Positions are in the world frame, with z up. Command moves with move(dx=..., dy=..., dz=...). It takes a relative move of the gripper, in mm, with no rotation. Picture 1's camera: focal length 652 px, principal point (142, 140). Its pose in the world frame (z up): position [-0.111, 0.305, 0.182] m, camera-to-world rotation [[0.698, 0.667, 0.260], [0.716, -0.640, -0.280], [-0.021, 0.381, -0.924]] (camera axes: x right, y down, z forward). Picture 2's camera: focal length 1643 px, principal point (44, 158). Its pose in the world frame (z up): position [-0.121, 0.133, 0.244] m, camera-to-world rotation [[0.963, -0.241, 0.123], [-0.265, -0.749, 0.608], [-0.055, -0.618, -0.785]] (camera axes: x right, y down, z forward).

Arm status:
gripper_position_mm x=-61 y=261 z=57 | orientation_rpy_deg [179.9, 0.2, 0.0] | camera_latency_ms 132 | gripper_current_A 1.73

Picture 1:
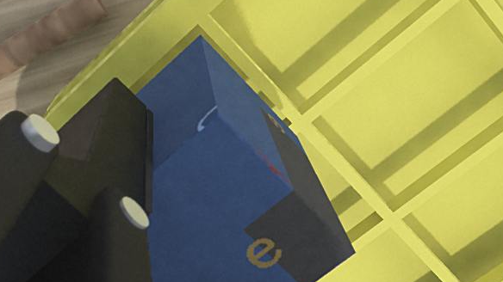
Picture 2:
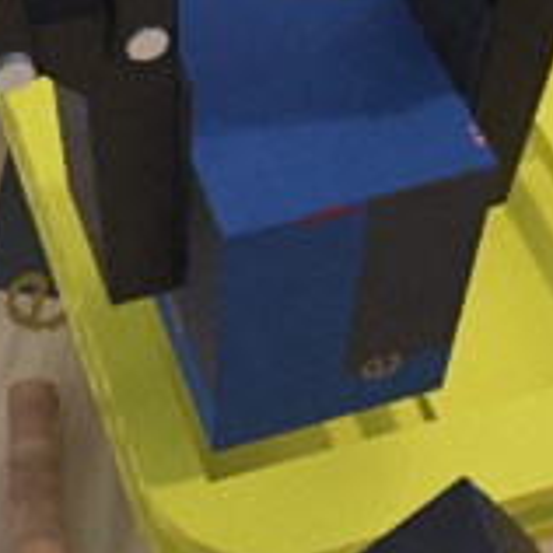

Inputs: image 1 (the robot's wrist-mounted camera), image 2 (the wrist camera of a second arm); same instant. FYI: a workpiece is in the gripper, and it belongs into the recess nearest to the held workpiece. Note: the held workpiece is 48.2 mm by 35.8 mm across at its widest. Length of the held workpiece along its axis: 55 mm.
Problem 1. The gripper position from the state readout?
x=-61 y=261 z=57

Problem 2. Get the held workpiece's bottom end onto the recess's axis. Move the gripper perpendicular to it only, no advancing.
move(dx=0, dy=0, dz=0)

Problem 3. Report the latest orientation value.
[179.9, 0.2, 0.0]
